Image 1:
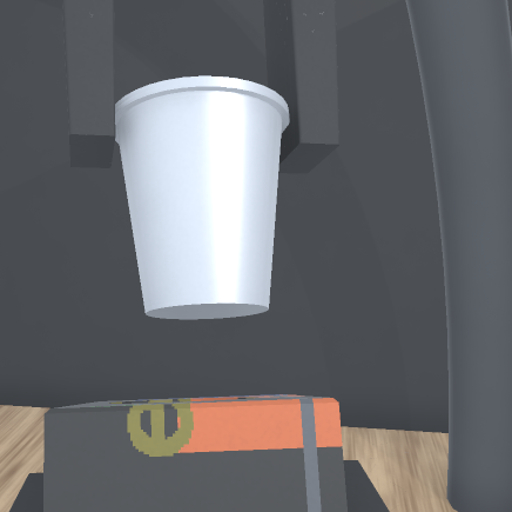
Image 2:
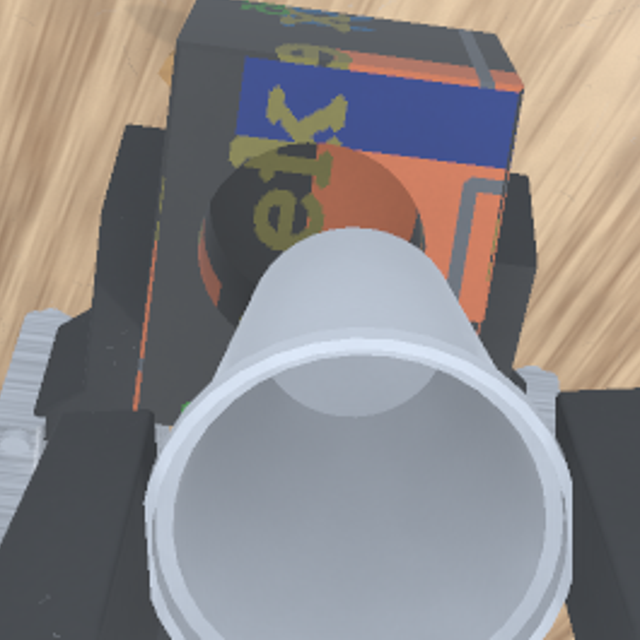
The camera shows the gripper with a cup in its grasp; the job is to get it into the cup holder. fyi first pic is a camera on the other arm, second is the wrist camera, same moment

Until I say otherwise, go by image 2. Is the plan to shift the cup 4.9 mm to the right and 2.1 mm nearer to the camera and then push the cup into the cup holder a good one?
Not yet. That move goes the wrong way. Move the cup 4.9 mm to the left and 2.1 mm nearer to the camera. Then slide it straight in.
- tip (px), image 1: (207, 312)
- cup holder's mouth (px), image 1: (183, 400)
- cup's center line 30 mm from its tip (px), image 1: (201, 165)
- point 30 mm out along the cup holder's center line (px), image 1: (178, 246)
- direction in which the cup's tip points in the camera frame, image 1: [0.04, 0.98, -0.20]
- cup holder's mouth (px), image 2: (312, 250)
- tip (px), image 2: (352, 325)
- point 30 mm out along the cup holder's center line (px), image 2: (308, 366)
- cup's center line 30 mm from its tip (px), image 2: (358, 474)
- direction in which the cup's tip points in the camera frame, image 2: [-0.03, -0.20, 0.98]
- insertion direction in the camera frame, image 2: [-0.03, -0.20, 0.98]
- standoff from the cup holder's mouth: 16.5 mm
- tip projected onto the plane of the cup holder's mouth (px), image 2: (350, 266)
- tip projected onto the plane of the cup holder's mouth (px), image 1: (210, 399)

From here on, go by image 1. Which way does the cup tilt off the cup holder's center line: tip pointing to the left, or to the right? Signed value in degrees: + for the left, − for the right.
0.0

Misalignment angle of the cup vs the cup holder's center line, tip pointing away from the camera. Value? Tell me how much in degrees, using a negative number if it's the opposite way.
-0.2
